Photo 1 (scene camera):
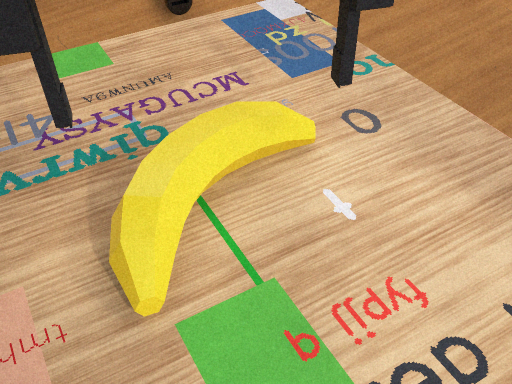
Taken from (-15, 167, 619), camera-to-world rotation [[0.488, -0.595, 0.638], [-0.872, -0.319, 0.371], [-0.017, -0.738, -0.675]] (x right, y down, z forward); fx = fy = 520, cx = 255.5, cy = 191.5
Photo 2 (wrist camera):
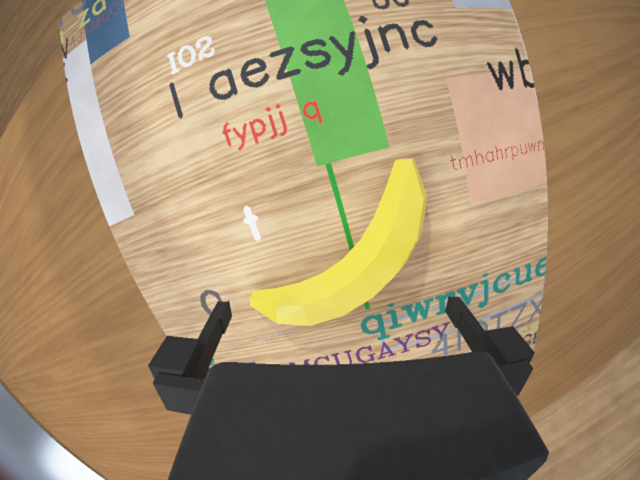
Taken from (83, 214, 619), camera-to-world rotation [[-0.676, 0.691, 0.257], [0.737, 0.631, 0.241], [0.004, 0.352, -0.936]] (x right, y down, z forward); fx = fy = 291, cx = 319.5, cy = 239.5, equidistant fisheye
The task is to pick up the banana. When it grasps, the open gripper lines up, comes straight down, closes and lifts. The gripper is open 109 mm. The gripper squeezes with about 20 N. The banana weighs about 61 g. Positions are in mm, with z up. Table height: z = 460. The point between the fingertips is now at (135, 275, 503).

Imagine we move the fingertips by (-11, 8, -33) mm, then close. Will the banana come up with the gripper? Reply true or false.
true
